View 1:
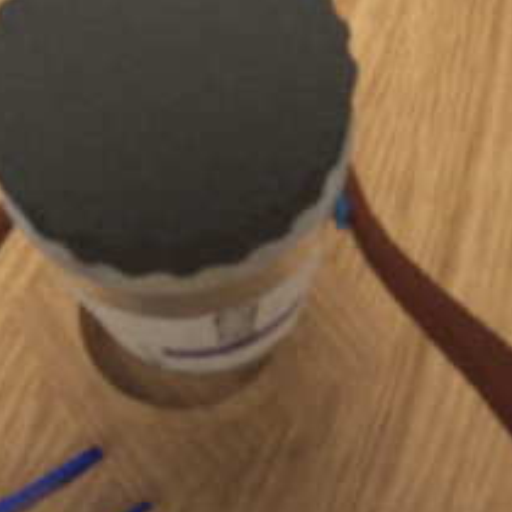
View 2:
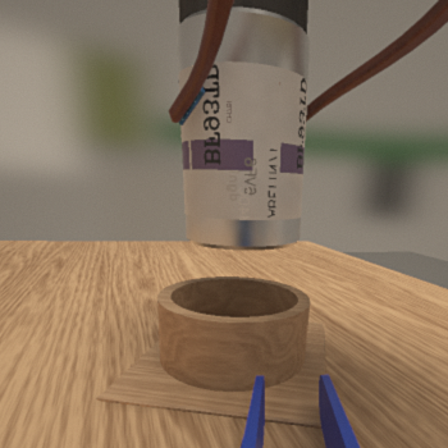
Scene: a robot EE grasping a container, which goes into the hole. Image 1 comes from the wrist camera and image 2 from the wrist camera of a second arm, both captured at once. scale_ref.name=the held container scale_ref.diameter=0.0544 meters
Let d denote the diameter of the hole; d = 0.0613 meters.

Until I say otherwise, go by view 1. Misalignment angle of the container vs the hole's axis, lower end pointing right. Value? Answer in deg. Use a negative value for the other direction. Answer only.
1

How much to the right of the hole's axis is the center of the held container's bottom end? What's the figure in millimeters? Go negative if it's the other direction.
7.3

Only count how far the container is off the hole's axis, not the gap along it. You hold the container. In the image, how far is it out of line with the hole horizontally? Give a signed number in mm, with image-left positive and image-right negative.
-7.3 mm

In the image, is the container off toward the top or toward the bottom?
Top
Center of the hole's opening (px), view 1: (179,311)
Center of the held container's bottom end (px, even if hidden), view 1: (201,278)
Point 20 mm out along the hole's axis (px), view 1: (174,295)
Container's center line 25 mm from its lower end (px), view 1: (194,247)
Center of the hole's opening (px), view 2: (235,295)
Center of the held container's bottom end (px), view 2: (243,241)
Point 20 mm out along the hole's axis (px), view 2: (237,254)
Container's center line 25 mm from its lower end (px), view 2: (244,187)
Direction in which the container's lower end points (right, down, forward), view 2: [-0.03, 0.95, 0.31]
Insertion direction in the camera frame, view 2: [-0.07, 0.95, 0.31]
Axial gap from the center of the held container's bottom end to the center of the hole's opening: 25.5 mm
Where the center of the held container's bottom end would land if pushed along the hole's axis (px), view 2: (242,291)
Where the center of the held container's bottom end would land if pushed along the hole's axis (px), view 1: (204,300)

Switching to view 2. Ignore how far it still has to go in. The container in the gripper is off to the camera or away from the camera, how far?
Away from the camera, 7.4 mm.

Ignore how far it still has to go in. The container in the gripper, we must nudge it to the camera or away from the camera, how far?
To the camera, 7.4 mm.

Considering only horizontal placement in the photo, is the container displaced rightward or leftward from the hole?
It's displaced rightward.

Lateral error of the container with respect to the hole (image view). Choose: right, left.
Right
